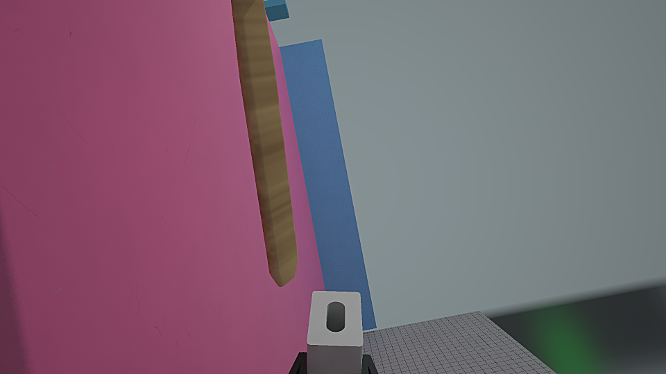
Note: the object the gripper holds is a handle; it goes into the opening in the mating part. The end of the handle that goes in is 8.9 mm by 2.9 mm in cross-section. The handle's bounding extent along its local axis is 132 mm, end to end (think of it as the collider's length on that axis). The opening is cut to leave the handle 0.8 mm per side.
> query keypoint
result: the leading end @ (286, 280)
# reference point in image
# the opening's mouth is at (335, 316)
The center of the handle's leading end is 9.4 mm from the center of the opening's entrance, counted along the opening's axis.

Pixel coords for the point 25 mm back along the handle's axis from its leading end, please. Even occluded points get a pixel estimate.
(272, 181)

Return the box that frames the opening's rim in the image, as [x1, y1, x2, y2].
[326, 301, 345, 331]

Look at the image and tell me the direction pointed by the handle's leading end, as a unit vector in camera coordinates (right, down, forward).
[0.08, 0.94, 0.33]

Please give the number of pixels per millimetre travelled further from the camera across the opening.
2.9

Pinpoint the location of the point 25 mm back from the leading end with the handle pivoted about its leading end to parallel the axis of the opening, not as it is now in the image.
(283, 183)

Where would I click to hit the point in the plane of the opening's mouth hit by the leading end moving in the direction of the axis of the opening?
(287, 311)

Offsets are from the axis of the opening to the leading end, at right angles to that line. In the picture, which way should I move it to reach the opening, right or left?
right

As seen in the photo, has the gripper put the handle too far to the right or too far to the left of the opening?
It has put it too far to the left.

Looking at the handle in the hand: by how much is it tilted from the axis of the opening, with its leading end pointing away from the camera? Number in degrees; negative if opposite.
-4

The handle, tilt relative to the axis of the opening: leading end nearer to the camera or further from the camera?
nearer

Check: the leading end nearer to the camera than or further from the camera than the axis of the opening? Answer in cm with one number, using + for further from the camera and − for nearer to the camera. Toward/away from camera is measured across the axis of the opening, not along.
0.19

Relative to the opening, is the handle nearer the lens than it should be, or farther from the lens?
Farther

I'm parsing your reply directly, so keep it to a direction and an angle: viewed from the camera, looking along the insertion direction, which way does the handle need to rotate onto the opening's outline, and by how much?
counterclockwise 32°

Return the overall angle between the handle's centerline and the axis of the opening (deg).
7

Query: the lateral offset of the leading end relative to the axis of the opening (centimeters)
1.20
